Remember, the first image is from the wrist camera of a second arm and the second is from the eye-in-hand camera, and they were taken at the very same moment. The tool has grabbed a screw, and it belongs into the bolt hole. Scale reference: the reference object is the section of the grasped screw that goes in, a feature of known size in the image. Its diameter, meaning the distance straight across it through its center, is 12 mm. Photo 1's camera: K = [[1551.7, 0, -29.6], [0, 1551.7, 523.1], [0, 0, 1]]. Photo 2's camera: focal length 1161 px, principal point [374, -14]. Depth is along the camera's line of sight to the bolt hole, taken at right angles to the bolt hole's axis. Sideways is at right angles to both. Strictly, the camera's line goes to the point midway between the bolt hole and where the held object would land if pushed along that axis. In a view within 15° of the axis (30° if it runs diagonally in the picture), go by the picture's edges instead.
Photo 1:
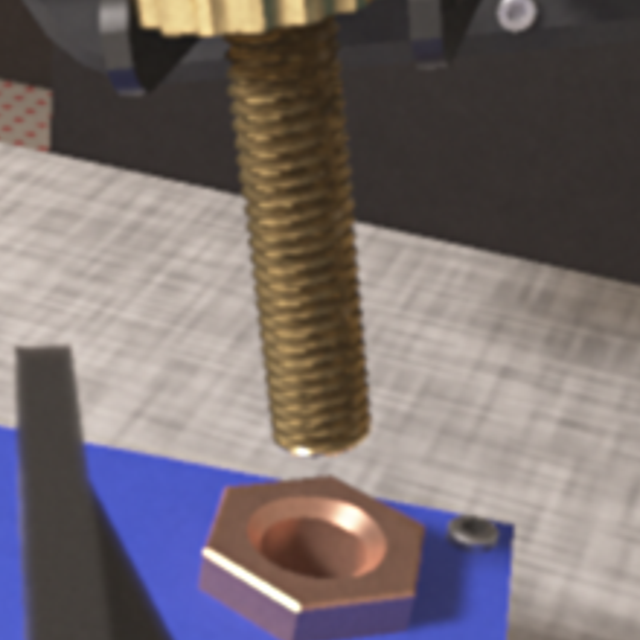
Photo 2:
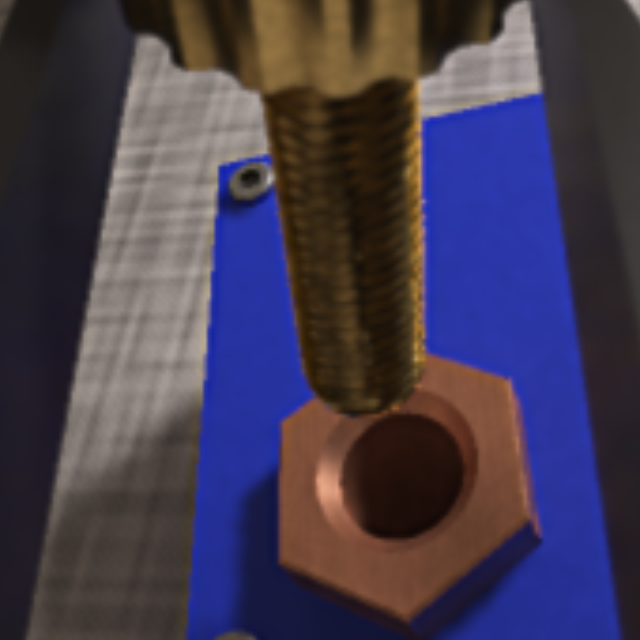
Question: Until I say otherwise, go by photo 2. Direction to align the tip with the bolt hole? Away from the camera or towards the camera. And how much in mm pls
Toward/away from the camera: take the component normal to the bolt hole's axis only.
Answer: 1.4 mm towards
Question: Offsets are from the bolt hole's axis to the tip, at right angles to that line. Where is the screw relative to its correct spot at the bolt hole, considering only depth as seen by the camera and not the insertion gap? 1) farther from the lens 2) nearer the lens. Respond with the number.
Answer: 1
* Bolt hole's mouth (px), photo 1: [316, 536]
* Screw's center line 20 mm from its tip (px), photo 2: [353, 236]
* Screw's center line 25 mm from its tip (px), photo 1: [301, 239]
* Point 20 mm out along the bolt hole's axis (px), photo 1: [341, 401]
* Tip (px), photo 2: [364, 363]
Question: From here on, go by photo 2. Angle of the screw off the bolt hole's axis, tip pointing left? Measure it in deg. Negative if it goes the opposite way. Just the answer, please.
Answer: 12.2
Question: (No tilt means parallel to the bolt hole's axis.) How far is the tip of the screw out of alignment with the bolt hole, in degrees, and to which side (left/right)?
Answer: 12.2 degrees, left
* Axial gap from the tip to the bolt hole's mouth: 16.6 mm
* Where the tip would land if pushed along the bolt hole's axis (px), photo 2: [408, 443]
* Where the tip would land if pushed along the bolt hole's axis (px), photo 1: [302, 544]
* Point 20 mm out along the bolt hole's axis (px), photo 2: [340, 369]
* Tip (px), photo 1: [322, 433]
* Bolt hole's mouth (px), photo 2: [396, 466]
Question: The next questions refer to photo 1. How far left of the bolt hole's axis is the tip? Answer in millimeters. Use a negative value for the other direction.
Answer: 1.5
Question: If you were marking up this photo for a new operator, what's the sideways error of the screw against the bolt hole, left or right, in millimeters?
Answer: Left, 1.5 mm
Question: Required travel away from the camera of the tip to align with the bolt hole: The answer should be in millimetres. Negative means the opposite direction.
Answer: 2.2
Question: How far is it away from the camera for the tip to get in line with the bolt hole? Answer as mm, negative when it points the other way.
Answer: 2.2
